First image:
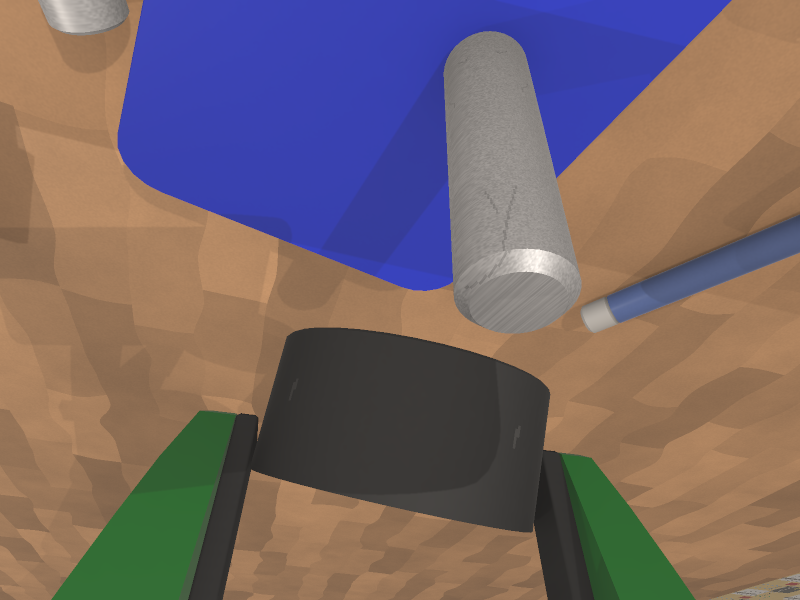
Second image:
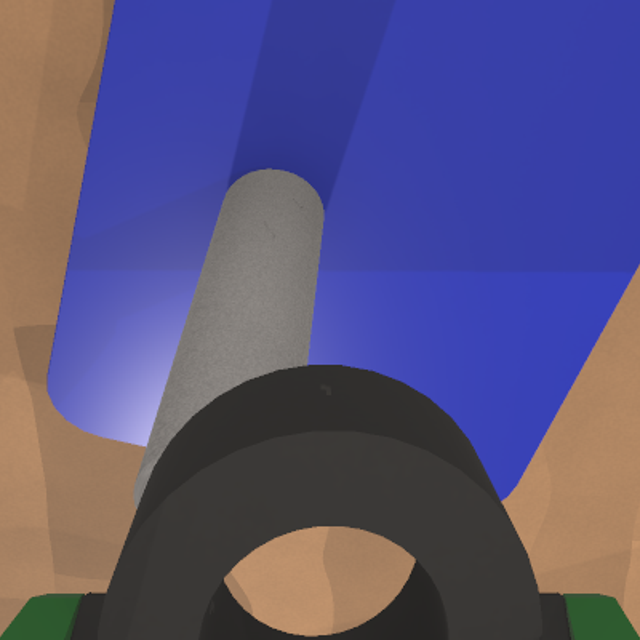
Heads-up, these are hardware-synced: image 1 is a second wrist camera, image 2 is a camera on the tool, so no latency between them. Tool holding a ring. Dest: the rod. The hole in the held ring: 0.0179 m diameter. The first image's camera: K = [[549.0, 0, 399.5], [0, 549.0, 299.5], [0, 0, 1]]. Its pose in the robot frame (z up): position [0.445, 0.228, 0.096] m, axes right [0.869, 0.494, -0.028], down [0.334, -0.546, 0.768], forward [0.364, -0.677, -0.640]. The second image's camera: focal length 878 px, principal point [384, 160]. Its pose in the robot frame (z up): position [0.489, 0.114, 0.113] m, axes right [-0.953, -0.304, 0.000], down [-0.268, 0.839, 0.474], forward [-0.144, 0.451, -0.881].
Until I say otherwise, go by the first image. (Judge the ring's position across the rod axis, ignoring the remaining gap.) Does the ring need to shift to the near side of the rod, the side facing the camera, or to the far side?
near
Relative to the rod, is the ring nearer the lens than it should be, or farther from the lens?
Farther
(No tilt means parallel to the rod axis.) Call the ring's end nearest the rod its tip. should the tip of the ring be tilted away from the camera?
yes
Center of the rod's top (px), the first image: [518, 304]
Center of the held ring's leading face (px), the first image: [415, 369]
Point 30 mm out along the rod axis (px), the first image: [555, 565]
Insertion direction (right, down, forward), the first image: [0.03, -0.77, 0.64]
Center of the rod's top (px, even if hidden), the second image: [209, 517]
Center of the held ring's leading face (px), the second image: [318, 539]
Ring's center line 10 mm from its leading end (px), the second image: [322, 605]
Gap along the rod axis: 7.4 mm
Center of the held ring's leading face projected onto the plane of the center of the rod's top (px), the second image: [324, 472]
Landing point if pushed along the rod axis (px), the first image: [416, 320]
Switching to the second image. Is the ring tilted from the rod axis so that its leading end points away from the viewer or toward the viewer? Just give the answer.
Away
